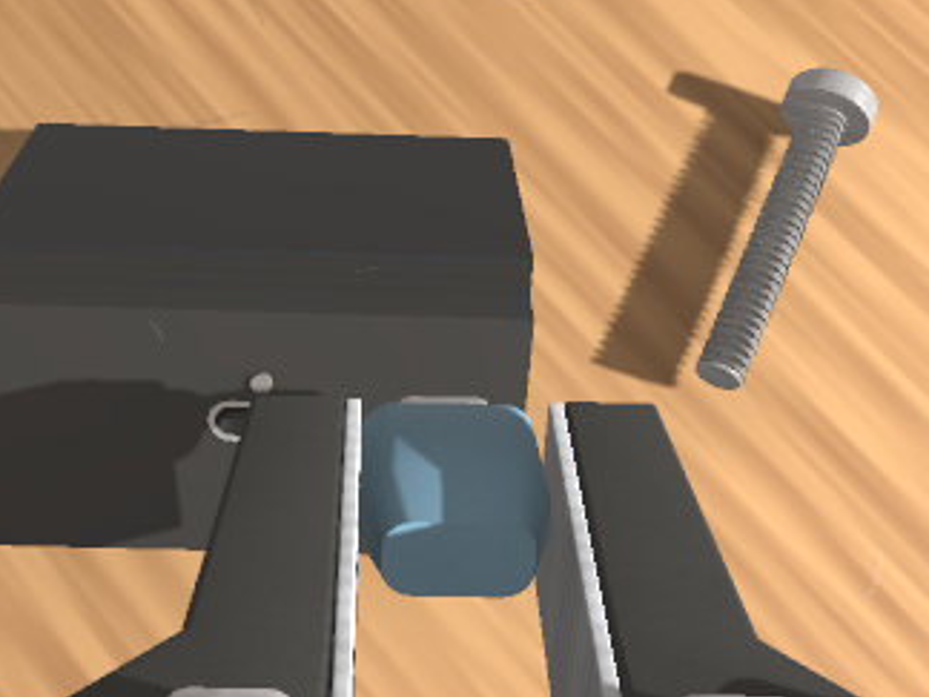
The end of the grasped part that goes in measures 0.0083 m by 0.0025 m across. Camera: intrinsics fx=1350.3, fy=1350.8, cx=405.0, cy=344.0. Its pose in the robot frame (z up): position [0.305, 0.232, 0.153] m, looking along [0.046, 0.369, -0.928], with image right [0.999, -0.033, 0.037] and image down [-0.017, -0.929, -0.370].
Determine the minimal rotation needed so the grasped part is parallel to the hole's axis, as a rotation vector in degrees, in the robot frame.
[7, 0, 0]
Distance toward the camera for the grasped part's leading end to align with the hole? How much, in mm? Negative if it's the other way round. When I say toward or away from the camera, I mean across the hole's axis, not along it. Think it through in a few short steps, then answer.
Tip at (443, 408), hole at (262, 421)
Gap along the axis ≈ 7.6 mm
Pushed straight in, it lands at (440, 365)
Its miss has a component of 64.4 px toward the camera
Scale that way ≈ 8.96 px/mm
Offset = 64.4 / 8.96 = 7.2 mm
Answer: -7.2
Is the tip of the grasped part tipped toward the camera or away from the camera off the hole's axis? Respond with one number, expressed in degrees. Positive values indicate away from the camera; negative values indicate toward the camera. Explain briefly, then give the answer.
If it were straight, the grasped part would be seen about 32° from end-on
It's seen about 25° from end-on
Its rear end leans 32 - 25 = 7° toward the camera, so its tip points away from the camera
Answer: 7
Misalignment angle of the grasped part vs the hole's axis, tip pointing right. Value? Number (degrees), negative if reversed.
0
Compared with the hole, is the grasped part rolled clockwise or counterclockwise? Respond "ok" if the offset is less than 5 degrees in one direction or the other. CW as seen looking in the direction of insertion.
ok
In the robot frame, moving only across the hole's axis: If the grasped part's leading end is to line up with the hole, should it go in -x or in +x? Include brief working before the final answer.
Move right ≈ -16.7 mm, along [1.00, -0.06, -0.02]
Move away from the camera ≈ 7.2 mm, along [-0.05, -0.63, -0.78]
x: -16.7 × 1.0 + 7.2 × -0.05 = -17.1 mm
Answer: -x
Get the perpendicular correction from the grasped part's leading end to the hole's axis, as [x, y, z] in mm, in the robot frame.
[-17.0, -3.4, -5.3]
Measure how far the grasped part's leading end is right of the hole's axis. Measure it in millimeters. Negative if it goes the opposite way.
16.7
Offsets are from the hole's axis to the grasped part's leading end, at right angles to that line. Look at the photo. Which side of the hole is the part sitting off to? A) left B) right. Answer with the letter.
B
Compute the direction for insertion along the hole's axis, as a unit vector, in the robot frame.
[0.04, 0.78, -0.63]
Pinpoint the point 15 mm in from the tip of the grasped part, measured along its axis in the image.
(451, 488)
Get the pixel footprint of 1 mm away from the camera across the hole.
8.7
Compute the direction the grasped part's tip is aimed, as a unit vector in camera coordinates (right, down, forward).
[-0.02, -0.38, 0.93]
